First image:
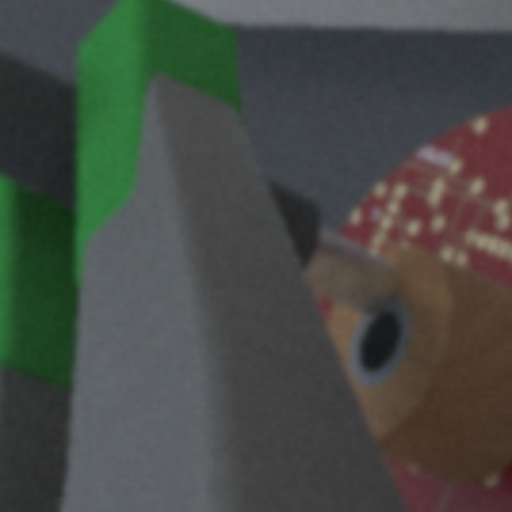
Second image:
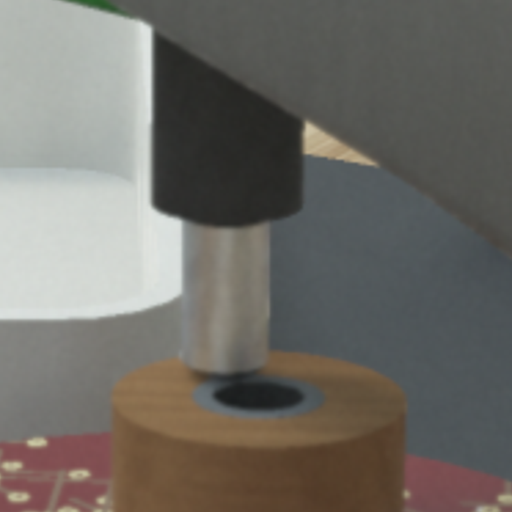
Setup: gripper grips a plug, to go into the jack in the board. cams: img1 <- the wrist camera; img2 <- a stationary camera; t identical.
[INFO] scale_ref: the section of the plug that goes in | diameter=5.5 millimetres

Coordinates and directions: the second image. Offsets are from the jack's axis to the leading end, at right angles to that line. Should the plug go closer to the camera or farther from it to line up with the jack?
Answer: Closer
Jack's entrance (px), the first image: [380, 341]
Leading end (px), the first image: [383, 291]
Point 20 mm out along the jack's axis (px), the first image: [196, 261]
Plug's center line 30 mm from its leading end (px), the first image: [107, 162]
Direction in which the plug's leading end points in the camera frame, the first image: [0.82, 0.42, 0.38]
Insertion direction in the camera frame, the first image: [0.83, 0.41, 0.38]
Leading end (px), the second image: [224, 371]
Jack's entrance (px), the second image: [258, 396]
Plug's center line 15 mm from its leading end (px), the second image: [227, 141]
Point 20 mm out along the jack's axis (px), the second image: [263, 84]
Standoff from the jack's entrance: 0 mm
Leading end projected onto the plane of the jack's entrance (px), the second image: [224, 373]
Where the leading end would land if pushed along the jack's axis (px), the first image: [385, 291]
